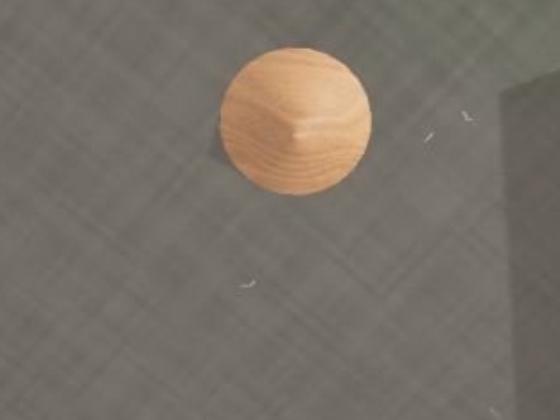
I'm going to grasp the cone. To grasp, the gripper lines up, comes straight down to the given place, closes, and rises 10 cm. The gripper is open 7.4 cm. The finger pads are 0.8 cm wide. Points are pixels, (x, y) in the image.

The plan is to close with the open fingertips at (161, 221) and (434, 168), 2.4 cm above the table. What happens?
The fingers miss it, and close on air.
